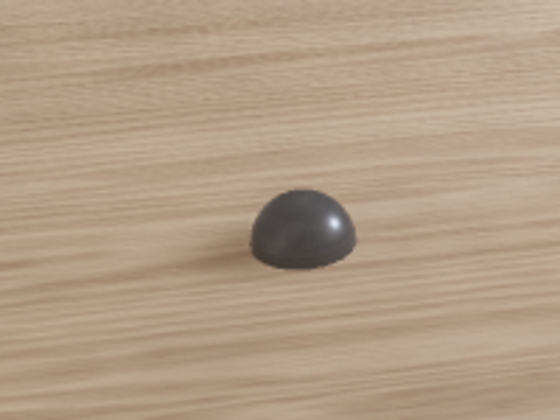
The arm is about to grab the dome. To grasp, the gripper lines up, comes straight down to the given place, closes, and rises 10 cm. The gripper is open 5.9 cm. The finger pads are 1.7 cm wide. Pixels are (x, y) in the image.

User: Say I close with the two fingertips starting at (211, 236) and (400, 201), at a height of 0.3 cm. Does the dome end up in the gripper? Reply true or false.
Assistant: true
